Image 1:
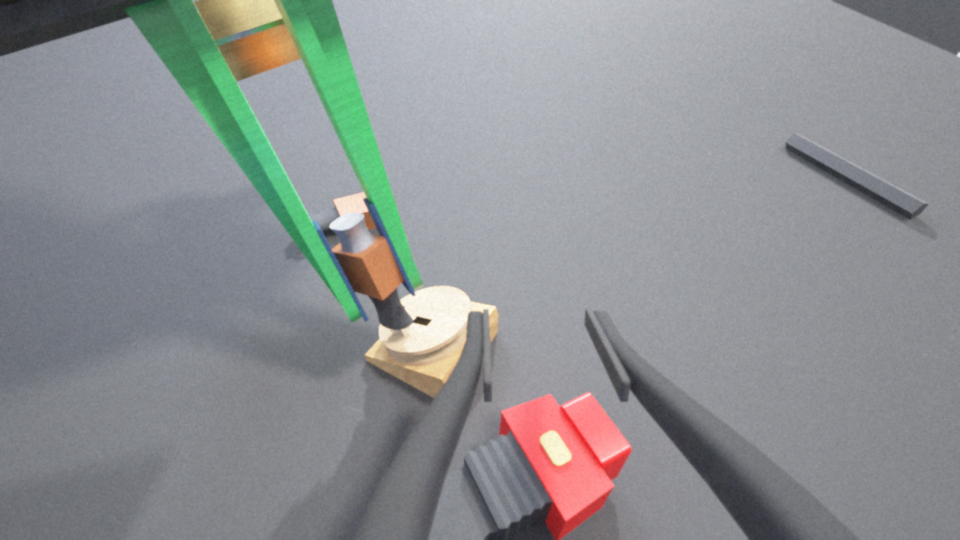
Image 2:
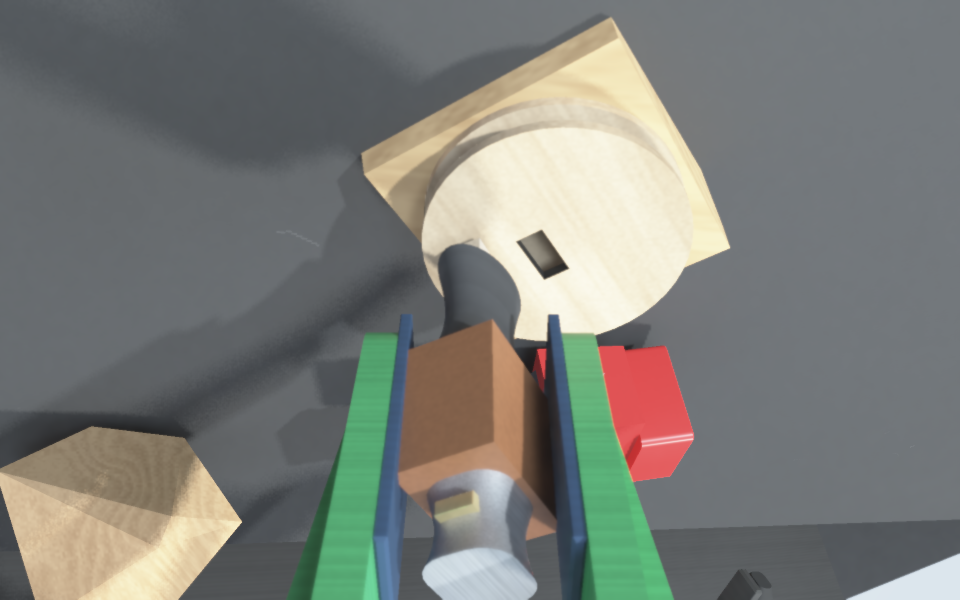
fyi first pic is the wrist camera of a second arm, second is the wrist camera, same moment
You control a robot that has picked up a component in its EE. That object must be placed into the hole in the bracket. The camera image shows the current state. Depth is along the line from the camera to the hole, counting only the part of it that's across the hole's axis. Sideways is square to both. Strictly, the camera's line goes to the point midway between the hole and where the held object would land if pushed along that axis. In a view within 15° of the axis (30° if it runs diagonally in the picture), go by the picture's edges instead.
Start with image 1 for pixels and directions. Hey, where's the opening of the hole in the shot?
(421, 321)
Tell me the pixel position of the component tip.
(400, 331)
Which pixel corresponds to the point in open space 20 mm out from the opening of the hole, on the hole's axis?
(405, 284)
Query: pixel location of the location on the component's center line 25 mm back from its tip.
(378, 284)
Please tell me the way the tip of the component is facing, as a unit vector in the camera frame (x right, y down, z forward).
[0.26, 0.79, 0.55]
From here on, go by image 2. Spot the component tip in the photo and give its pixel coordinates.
(480, 261)
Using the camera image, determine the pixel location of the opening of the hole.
(543, 255)
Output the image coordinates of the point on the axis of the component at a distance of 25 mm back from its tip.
(480, 382)
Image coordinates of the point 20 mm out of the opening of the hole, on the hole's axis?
(550, 348)
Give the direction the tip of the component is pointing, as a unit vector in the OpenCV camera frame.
[0.00, -0.67, 0.74]
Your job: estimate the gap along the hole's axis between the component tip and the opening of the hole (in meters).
0.001
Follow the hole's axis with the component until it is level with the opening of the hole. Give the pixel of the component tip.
(480, 257)
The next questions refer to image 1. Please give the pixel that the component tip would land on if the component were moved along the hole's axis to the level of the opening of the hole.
(401, 332)
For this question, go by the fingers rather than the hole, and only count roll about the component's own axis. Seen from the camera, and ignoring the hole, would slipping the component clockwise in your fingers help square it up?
Yes
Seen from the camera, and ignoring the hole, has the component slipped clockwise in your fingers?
No
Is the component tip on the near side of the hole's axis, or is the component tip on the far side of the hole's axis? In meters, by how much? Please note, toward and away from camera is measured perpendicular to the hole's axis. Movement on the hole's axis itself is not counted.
0.001 m to the near side
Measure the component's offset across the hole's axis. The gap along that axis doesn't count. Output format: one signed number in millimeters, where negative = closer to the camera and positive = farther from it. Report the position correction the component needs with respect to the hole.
1
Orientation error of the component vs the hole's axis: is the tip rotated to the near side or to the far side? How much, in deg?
0 degrees
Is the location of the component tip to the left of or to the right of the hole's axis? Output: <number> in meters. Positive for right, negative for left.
-0.010
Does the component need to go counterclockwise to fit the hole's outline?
Yes
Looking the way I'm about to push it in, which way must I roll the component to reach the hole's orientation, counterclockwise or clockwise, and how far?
Counterclockwise, 4°.
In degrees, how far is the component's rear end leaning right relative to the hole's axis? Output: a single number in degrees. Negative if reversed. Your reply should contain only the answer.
0
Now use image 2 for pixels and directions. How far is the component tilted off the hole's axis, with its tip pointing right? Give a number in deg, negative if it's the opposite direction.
0
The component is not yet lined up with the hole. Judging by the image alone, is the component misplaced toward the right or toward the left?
Toward the left
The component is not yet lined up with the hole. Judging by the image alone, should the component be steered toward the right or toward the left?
Toward the right
